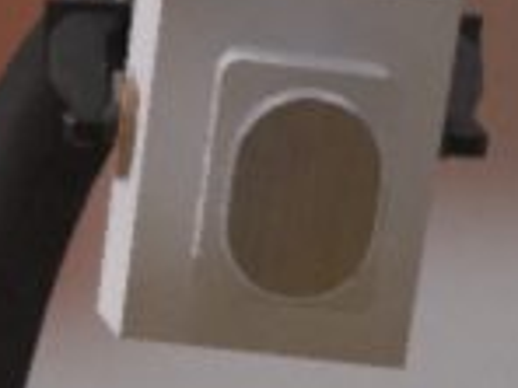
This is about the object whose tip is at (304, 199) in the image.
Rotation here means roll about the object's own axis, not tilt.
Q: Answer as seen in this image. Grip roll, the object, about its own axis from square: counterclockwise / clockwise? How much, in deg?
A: 6 degrees clockwise
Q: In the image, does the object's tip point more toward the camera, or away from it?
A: toward
